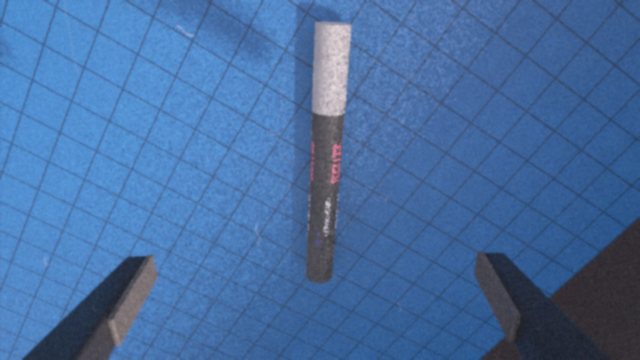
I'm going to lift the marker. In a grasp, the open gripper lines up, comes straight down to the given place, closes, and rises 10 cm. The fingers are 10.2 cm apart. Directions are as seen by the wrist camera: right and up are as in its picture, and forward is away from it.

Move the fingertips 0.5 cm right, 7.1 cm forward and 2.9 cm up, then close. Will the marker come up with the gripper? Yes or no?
No

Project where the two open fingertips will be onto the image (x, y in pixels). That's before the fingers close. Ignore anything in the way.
[223, 176] and [432, 174]

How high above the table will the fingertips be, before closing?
2.1 cm

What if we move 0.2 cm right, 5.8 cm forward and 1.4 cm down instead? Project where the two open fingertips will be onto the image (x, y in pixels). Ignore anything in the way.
[209, 269] and [431, 266]

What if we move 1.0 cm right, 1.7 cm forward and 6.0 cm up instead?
[202, 88] and [486, 84]

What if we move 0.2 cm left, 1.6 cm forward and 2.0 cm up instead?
[166, 199] and [451, 196]
